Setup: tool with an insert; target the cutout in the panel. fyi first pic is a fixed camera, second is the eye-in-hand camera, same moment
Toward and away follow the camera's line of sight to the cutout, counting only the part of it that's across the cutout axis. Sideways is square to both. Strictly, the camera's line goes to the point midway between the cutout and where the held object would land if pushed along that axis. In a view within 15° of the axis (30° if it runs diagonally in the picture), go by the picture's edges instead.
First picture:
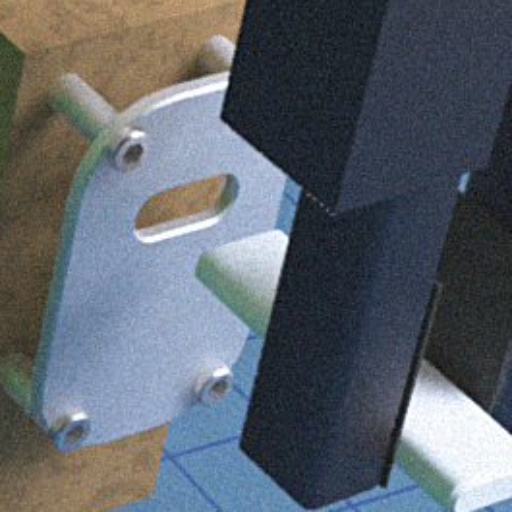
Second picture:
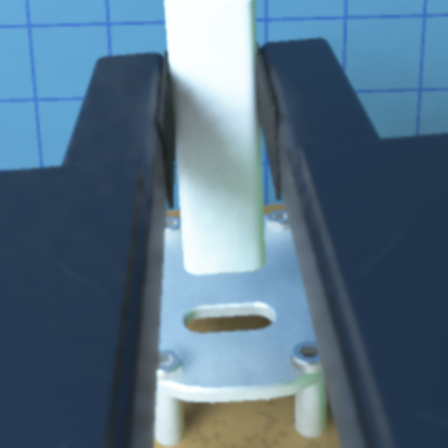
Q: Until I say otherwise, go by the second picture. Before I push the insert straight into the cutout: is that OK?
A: Yes. It's lined up and straight, so push it straight in.
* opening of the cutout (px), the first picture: (186, 207)
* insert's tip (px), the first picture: (236, 252)
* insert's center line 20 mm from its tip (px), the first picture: (338, 345)
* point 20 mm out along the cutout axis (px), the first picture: (285, 297)
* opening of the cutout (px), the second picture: (228, 317)
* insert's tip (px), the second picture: (225, 267)
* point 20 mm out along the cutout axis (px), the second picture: (222, 216)
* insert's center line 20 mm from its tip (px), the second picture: (219, 161)
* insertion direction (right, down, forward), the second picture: [0.06, 0.95, 0.30]
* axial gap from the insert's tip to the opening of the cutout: 10.2 mm
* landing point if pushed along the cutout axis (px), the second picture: (228, 317)
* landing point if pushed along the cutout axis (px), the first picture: (187, 207)
